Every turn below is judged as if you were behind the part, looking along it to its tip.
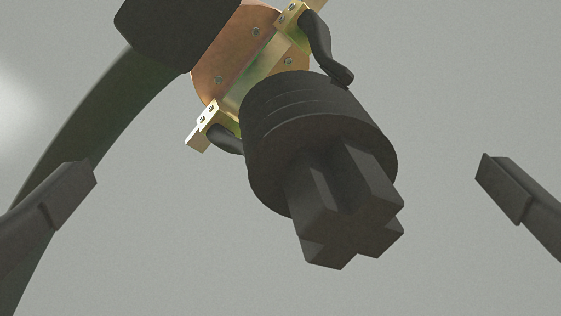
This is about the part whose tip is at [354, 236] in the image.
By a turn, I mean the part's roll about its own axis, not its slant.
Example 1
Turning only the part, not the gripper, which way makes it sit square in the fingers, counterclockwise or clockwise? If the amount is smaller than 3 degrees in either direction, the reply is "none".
counterclockwise
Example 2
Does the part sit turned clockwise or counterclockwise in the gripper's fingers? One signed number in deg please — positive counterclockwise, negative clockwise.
-13
